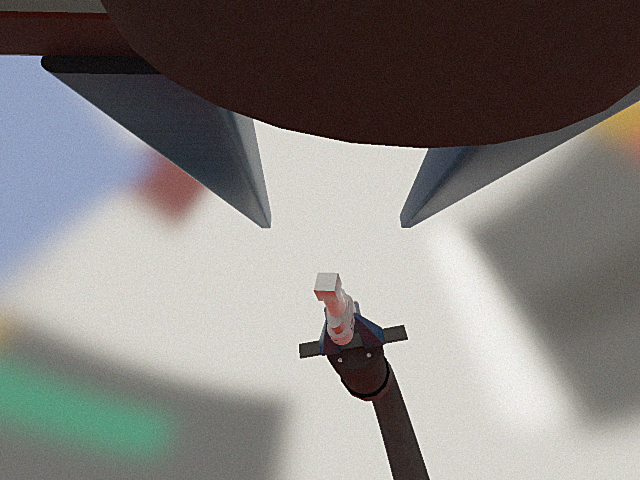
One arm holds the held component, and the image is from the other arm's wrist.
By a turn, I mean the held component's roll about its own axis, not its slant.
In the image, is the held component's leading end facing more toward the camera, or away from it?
Toward
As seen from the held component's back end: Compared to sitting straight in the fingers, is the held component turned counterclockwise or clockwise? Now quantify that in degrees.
Counterclockwise, 16°
